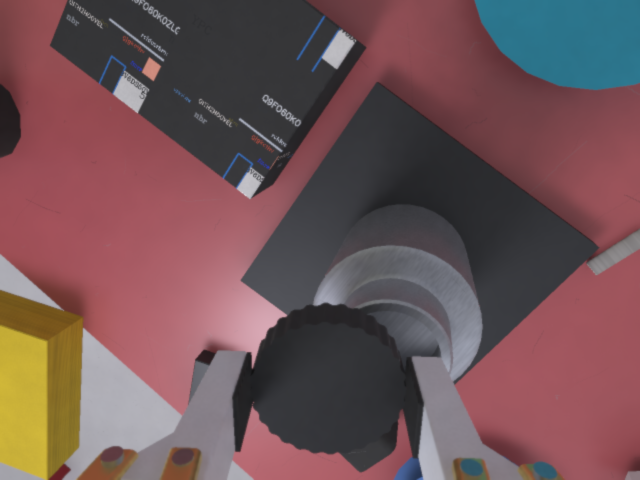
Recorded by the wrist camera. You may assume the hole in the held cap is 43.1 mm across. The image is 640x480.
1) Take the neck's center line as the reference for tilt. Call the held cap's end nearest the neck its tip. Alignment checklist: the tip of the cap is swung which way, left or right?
left
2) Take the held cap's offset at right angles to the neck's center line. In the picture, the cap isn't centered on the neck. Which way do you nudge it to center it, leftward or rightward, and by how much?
Rightward, 18.7 mm
